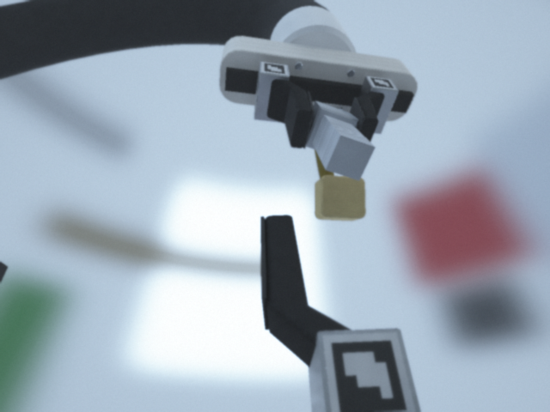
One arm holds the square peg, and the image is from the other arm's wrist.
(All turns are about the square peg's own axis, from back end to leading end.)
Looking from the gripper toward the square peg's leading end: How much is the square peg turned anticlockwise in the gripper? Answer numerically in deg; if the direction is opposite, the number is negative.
12

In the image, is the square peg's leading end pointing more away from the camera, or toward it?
Toward

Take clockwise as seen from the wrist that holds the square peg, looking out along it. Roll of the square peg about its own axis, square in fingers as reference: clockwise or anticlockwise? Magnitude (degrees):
Anticlockwise, 12°

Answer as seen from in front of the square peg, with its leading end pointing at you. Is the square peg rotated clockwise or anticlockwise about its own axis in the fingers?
Clockwise
